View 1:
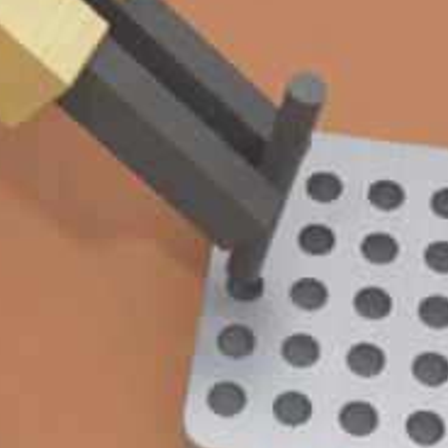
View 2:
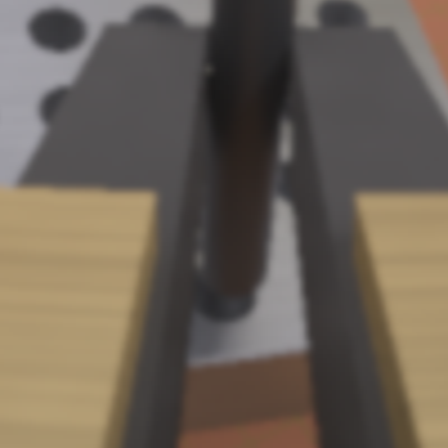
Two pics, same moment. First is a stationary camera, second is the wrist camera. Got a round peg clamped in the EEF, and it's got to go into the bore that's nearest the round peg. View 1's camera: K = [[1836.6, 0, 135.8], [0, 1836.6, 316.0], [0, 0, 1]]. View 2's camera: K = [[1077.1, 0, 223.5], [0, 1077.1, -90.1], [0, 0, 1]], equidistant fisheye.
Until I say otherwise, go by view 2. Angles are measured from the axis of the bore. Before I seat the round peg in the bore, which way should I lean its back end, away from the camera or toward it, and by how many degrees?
Toward the camera, by 5 degrees.
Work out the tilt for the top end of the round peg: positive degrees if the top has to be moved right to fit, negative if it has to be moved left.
+10°
